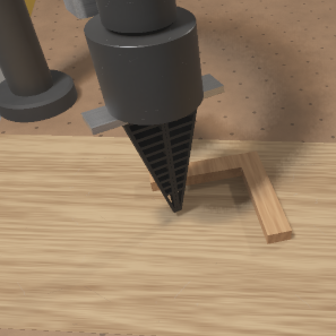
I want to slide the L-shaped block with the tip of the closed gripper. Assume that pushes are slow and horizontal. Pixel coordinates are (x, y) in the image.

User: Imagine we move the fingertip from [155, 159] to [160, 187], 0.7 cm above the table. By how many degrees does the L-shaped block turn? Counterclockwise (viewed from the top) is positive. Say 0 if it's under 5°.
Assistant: 16
